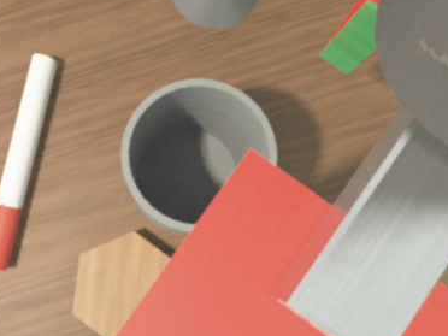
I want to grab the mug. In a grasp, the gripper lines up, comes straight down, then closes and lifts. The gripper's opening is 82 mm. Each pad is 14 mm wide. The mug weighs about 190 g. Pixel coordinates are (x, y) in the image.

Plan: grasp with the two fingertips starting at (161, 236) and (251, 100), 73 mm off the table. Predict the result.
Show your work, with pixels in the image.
Way in: clear.
The fingers overlap it by 12 mm from their tips.
Width at the pads: 72 mm
Once gripped, the pads press on it about 5° from head-on.
Weight: about 190 g
Center of mass: (198, 177), 1 mm horizontally from the middle of where it's gripped
The pads can hold that.
Answer: It's held firmly, and lifts cleanly.
